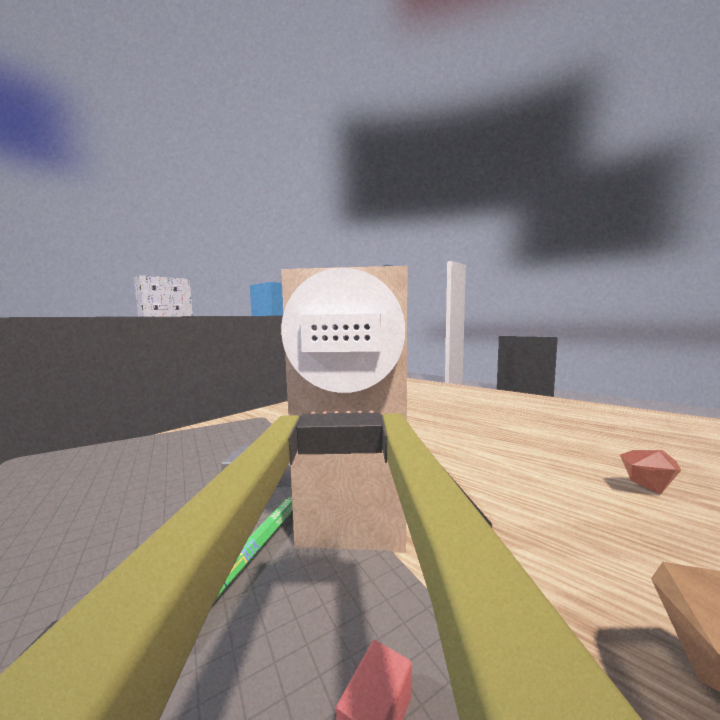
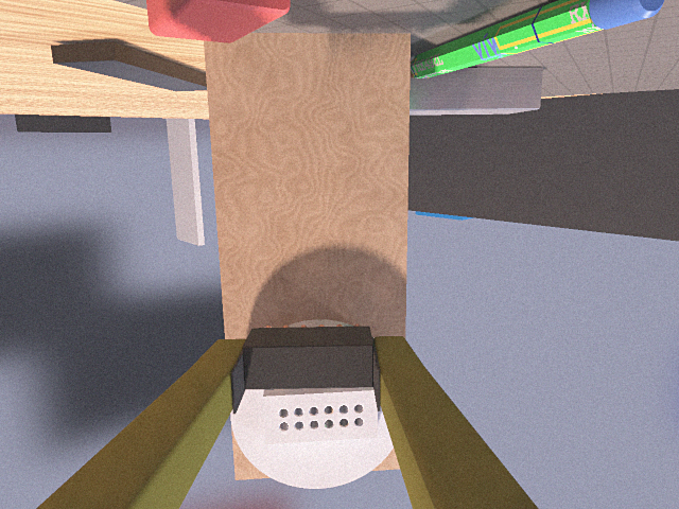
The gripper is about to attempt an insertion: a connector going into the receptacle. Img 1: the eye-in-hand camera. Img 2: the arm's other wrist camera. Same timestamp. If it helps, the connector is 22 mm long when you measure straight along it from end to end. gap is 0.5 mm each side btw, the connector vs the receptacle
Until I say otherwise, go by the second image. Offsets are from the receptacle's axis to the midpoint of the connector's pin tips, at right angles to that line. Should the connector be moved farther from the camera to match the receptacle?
Yes
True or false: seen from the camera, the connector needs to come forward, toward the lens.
False
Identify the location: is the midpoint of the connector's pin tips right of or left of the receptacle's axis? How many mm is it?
0.6 mm left
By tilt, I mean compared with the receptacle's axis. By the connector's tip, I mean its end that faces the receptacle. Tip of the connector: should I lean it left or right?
Left.
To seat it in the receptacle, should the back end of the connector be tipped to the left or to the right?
right
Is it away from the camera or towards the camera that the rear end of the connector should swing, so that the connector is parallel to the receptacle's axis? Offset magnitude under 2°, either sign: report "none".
Away
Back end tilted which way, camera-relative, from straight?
Toward the camera.
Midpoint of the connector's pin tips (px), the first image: [342, 418]
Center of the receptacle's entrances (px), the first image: [340, 333]
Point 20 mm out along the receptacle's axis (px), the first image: [334, 335]
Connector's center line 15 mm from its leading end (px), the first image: [340, 432]
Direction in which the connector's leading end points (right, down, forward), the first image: [-0.01, -0.18, 0.98]
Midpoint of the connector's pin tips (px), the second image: [312, 336]
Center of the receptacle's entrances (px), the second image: [321, 417]
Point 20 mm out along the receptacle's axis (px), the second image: [324, 454]
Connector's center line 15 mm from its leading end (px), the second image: [310, 356]
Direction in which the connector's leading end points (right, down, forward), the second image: [-0.01, -0.18, 0.98]
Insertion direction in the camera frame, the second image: [-0.08, -0.22, 0.97]
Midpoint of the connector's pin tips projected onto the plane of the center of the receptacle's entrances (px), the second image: [311, 315]
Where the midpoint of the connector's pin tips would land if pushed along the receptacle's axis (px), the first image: [347, 407]
